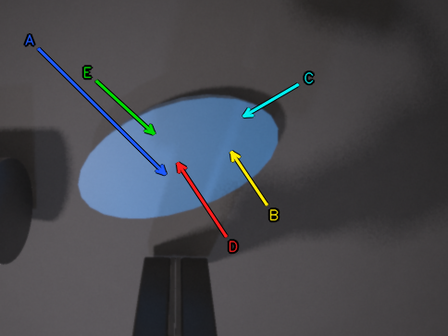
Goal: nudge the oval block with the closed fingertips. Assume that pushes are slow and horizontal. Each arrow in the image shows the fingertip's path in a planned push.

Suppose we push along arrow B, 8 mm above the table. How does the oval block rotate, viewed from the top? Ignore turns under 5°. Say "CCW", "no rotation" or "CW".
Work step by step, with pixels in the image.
The push goes from (266, 204) to (231, 152).
In the image, it goes mostly up.
The center of mass is at (174, 156).
The push's line passes right of the center of mass.
Pushing up, right of the center of mass, turns it counterclockwise.
Answer: CCW
